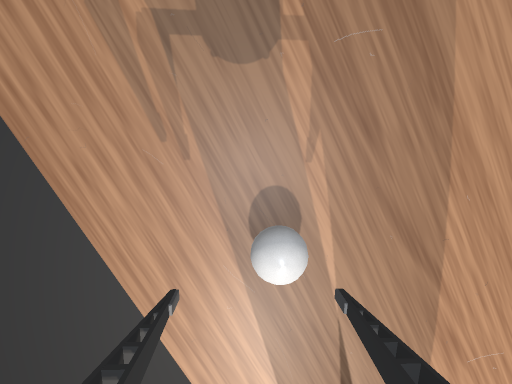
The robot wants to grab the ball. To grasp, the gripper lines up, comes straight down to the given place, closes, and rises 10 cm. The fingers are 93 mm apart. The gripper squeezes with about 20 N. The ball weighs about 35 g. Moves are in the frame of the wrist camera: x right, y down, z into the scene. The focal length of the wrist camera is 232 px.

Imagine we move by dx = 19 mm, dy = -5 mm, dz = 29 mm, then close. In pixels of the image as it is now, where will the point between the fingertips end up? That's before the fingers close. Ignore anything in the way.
(283, 269)

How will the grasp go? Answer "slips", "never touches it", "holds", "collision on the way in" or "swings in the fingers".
never touches it
